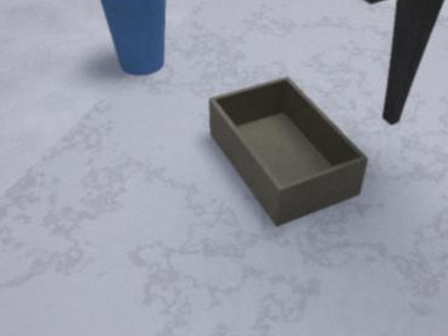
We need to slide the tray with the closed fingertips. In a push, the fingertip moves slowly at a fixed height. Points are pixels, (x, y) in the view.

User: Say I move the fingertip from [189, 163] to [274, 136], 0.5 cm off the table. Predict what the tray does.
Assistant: It slides, and turns clockwise by about 35° (seen from above).
